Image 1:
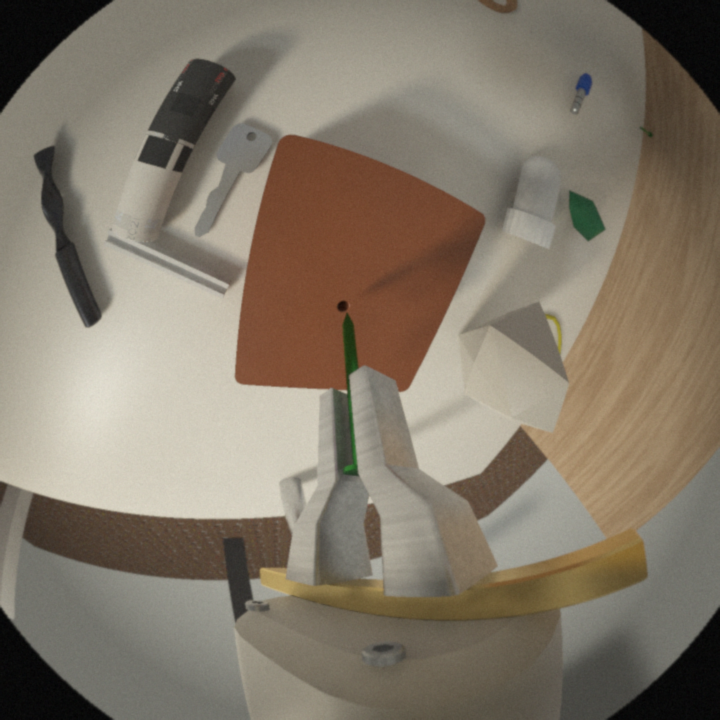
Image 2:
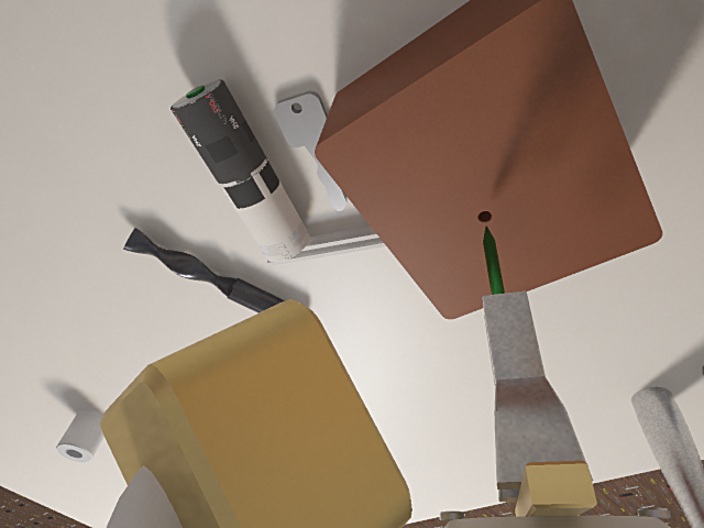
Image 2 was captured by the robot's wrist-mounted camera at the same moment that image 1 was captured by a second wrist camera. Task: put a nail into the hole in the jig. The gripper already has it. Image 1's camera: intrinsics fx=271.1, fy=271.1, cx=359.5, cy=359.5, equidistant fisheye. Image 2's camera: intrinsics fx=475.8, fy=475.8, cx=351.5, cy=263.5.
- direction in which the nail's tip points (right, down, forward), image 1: [-0.09, -0.79, 0.60]
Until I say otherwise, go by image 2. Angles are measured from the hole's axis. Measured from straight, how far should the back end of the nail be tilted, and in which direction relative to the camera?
20°, toward the camera
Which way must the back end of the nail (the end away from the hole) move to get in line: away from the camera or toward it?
Toward it
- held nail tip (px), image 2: (486, 226)
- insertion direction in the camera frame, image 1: [-0.31, -0.57, 0.76]
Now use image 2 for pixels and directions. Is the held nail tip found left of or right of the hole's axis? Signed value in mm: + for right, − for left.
0
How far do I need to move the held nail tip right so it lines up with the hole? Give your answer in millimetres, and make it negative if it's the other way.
0
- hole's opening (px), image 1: (343, 306)
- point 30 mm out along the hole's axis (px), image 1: (376, 358)
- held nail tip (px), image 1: (347, 313)
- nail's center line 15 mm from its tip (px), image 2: (493, 269)
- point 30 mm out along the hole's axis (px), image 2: (497, 281)
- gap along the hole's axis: 5 mm
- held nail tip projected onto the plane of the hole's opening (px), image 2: (484, 217)
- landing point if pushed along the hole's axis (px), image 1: (342, 306)
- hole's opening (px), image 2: (485, 216)
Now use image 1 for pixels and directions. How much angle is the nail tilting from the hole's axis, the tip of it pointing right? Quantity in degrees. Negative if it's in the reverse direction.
12
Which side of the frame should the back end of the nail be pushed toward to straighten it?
Right
